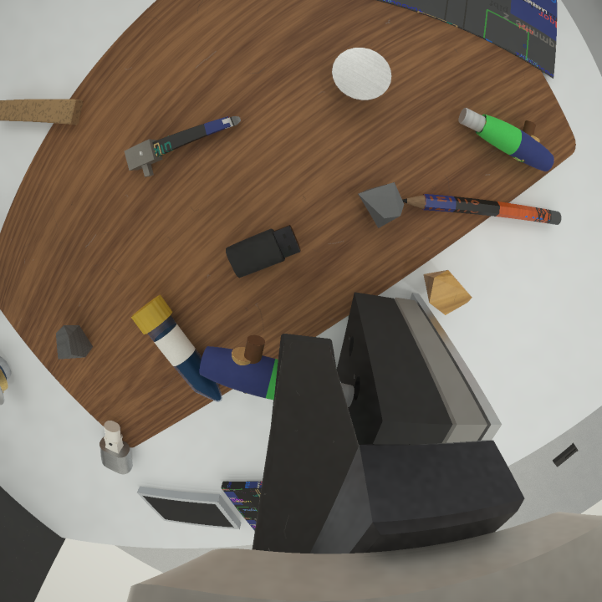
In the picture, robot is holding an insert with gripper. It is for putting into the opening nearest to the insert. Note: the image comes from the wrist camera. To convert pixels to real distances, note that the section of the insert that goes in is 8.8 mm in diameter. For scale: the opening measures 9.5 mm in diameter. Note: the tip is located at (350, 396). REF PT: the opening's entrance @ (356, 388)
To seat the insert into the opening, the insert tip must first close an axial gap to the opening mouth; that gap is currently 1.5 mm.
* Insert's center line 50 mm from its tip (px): (221, 365)
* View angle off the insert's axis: 74°
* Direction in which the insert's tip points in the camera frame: [0.97, 0.25, 0.05]
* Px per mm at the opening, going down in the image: 2.6
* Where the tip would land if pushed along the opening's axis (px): (354, 397)
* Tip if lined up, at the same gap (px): (352, 387)
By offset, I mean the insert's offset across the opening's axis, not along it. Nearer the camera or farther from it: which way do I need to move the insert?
Nearer the camera.
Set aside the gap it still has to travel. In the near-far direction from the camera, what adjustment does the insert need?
Move it nearer the camera.
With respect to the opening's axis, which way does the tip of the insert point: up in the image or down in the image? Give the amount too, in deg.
Down, 5°
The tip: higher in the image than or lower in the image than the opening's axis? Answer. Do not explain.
Lower
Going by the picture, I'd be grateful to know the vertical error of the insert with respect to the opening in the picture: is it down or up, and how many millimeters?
Down, 3.5 mm
